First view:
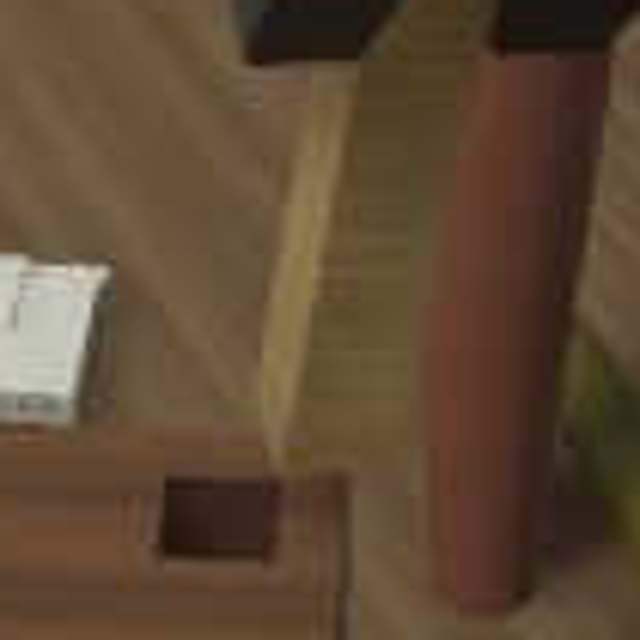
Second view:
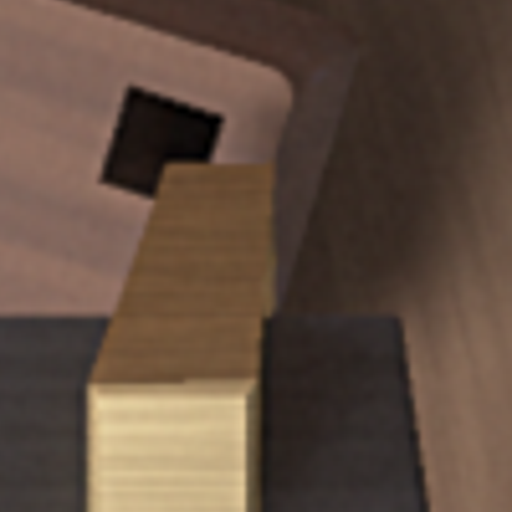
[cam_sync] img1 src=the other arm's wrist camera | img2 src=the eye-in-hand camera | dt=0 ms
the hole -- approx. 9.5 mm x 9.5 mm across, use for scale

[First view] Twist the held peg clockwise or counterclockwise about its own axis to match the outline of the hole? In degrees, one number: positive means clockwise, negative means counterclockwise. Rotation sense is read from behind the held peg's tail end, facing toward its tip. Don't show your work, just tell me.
17
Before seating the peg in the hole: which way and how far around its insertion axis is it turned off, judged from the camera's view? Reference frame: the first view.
counterclockwise 17°
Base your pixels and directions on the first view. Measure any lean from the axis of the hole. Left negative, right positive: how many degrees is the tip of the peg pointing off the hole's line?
-8°
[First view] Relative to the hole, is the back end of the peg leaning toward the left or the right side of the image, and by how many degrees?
Toward the right side, 8 degrees
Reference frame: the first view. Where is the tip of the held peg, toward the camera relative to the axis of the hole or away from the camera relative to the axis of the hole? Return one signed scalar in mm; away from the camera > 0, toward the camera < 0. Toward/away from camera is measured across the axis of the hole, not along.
-2
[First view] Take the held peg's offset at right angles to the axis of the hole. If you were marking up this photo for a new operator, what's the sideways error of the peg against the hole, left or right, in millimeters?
Right, 8 mm
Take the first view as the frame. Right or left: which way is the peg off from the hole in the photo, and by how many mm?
Right, 8 mm
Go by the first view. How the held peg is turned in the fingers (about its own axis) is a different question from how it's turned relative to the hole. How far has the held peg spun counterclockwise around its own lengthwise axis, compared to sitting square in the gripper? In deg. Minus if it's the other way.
0
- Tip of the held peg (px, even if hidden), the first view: (321, 437)
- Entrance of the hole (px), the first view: (219, 519)
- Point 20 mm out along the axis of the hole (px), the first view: (214, 333)
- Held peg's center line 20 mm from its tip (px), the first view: (360, 246)
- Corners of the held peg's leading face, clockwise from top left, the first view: (261, 405), (358, 399), (382, 469), (284, 476)
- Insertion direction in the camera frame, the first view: [0.02, 0.72, 0.69]
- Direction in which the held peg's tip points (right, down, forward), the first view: [-0.12, 0.70, 0.70]
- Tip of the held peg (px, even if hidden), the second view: (221, 214)
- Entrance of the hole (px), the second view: (161, 149)
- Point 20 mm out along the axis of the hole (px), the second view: (111, 181)
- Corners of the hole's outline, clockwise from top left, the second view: (127, 83), (226, 115), (195, 215), (97, 182)
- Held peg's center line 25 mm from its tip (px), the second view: (207, 288)
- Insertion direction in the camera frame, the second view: [0.13, -0.03, 0.99]
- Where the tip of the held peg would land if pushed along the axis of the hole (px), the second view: (243, 194)
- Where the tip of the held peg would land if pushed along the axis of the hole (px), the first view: (321, 537)
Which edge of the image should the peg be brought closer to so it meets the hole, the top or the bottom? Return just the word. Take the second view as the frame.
top
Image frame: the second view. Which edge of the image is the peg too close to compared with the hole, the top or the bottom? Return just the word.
bottom
